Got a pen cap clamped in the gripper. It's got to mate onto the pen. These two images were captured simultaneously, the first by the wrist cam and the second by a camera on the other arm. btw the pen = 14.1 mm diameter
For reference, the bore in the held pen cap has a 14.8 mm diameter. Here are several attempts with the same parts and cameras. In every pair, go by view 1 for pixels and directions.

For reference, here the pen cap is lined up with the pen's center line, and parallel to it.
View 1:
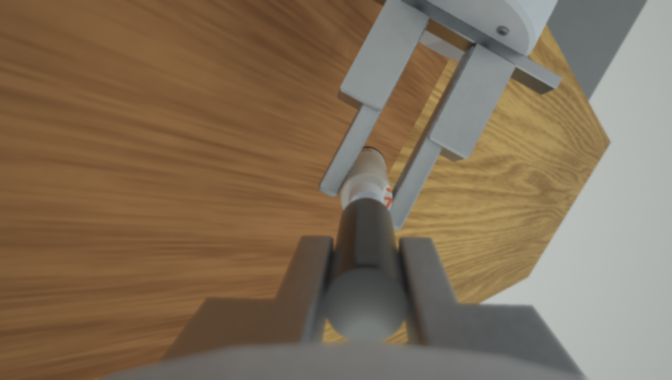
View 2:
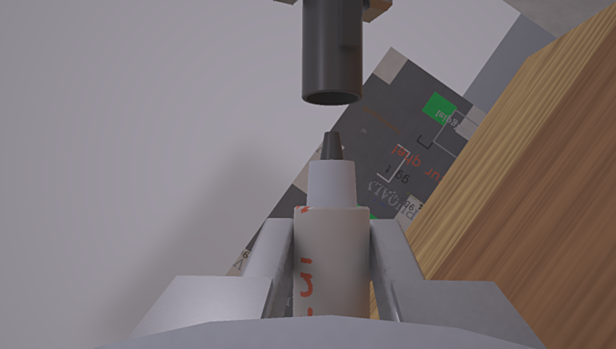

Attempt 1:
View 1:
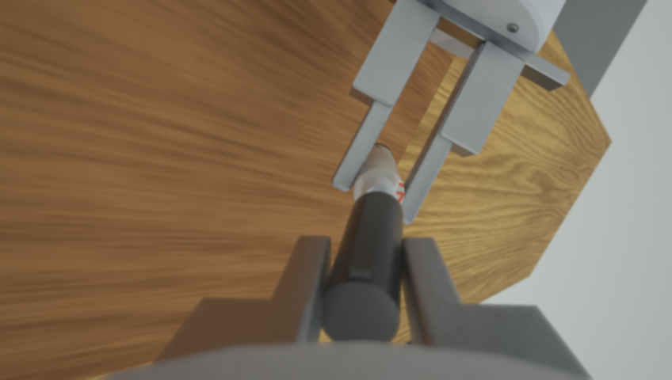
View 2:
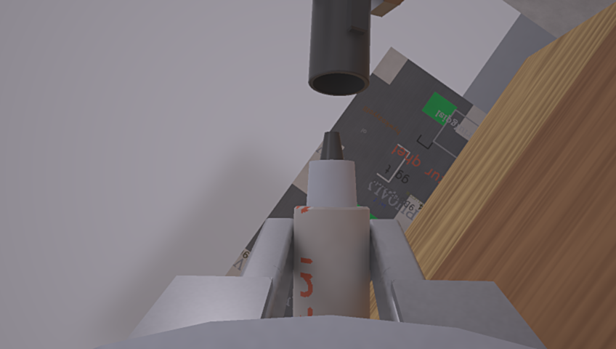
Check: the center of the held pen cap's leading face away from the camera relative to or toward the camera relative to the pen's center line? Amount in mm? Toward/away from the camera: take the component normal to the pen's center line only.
toward, 1.4 mm
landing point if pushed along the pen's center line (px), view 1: (376, 204)
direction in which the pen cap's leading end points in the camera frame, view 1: [0.16, -0.33, 0.93]
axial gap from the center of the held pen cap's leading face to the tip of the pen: 13.6 mm
